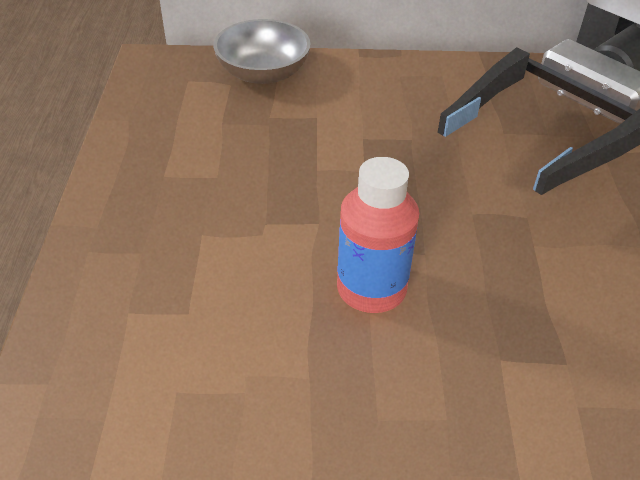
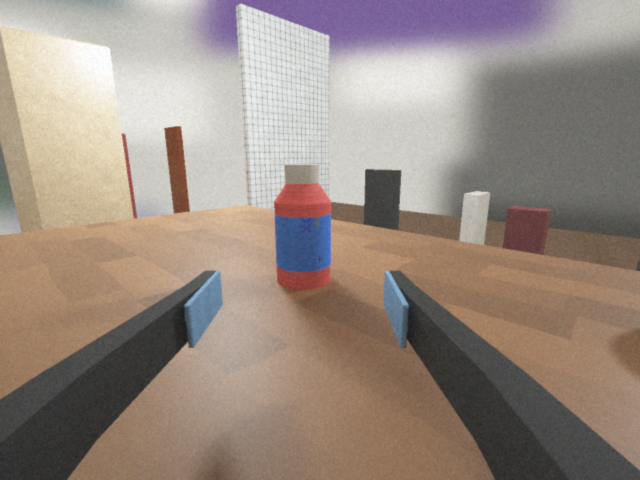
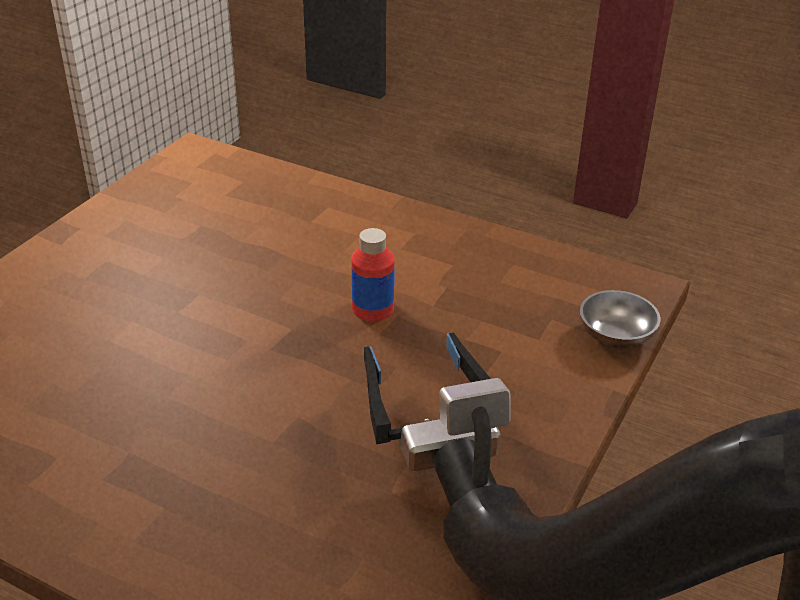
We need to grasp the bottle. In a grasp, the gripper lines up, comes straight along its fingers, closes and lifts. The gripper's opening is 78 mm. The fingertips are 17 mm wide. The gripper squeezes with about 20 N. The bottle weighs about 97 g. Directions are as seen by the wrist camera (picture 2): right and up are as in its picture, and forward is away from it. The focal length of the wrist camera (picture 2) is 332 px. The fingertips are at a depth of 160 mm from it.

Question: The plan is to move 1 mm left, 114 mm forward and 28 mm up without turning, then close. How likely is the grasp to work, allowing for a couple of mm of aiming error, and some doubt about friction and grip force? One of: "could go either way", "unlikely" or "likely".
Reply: likely
